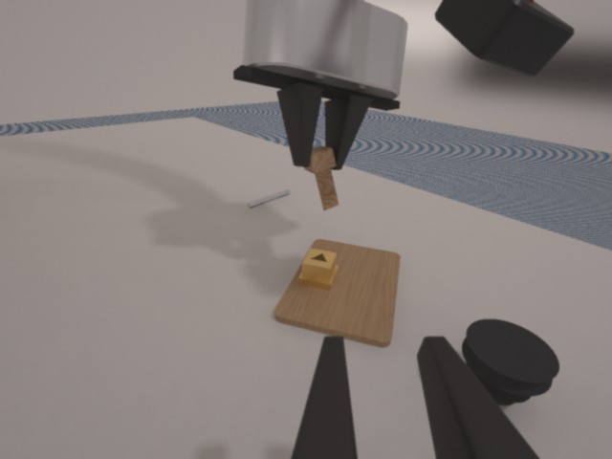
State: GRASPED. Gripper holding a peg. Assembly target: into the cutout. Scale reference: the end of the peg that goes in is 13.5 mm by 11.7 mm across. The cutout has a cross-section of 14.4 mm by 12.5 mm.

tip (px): (329, 206)
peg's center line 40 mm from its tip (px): (317, 157)
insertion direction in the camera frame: [-0.04, 0.89, 0.46]
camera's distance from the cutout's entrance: 29.6 cm
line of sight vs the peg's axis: 68.5 degrees
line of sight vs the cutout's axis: 58.0 degrees
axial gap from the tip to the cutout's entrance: 45.9 mm
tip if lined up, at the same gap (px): (323, 208)
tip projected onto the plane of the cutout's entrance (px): (325, 256)
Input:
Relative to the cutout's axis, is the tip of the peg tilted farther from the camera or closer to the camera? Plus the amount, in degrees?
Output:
closer, 1.2 degrees
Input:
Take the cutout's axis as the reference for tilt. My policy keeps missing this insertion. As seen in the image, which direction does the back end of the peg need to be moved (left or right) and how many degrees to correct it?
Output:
Right, 16.7 degrees
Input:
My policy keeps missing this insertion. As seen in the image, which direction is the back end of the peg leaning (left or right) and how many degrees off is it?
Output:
Left, 16.7 degrees
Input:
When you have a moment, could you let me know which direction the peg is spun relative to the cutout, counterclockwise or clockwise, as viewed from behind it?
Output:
Counterclockwise
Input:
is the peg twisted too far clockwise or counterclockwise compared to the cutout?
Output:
counterclockwise
